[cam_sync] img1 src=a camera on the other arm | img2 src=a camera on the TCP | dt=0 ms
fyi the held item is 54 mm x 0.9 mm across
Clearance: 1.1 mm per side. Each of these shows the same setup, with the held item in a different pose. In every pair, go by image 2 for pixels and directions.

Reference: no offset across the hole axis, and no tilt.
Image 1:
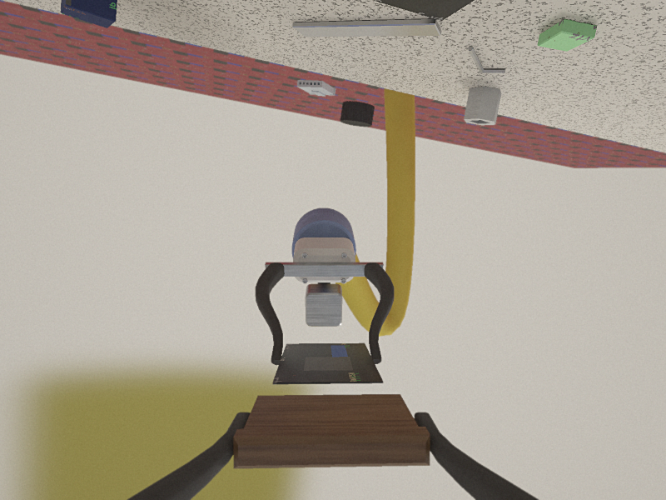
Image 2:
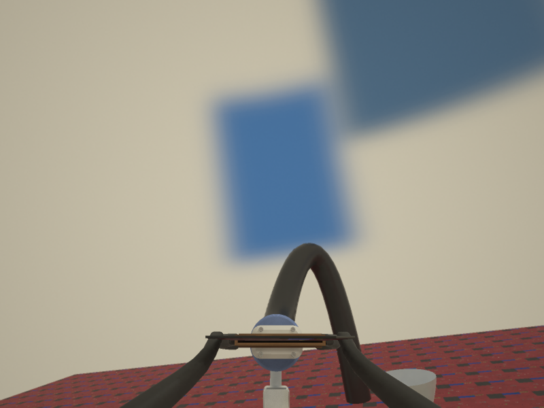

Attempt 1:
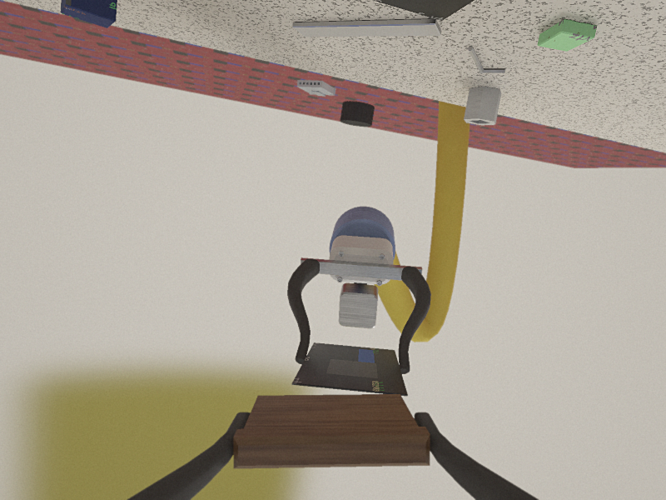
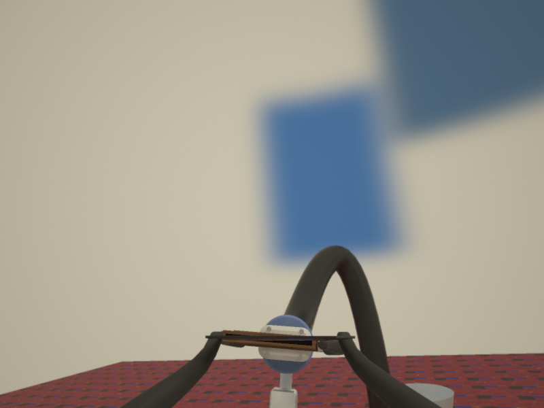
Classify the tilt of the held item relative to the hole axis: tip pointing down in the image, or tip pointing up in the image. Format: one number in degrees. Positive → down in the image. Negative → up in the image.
-1
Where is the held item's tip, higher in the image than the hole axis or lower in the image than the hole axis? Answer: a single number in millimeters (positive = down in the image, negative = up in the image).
+0.6
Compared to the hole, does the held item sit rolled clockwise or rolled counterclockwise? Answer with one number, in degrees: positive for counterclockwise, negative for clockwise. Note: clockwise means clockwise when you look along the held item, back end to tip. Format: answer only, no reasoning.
+4
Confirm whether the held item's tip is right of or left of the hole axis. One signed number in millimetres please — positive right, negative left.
+9.6
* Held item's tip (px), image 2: (279, 339)

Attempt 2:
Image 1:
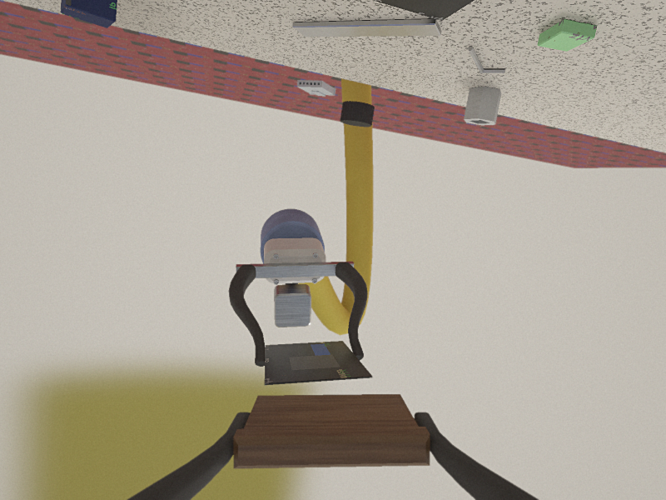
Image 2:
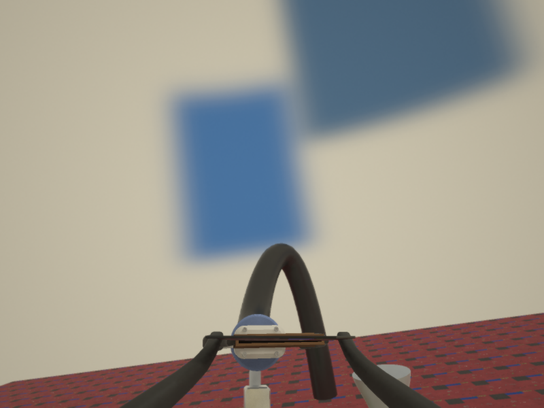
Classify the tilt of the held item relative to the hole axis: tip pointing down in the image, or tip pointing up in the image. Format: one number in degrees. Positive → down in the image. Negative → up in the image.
0
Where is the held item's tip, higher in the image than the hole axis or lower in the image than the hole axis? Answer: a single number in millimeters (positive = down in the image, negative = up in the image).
+0.1
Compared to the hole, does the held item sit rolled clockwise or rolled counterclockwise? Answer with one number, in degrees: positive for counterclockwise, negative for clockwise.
-1
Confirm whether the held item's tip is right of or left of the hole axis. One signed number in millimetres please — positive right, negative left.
-4.1
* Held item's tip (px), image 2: (279, 339)
